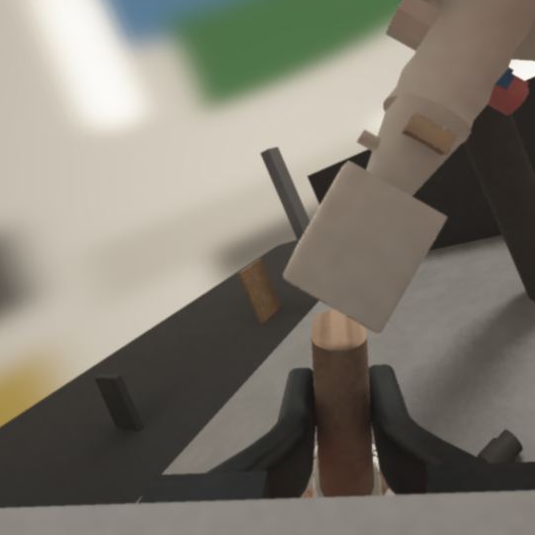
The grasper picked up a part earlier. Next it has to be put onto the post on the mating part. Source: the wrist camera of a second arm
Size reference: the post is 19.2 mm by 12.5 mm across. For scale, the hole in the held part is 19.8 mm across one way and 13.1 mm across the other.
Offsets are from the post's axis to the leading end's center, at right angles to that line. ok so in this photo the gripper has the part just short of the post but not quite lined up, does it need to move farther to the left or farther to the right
farther to the right
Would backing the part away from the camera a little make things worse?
No
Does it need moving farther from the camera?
Yes.
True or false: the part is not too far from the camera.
True
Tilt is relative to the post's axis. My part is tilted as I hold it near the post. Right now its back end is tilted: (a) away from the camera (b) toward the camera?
a
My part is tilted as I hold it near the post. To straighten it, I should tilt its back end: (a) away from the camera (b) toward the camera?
b
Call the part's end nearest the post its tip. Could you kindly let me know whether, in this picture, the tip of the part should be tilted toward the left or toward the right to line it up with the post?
The tip should be tilted toward the right.
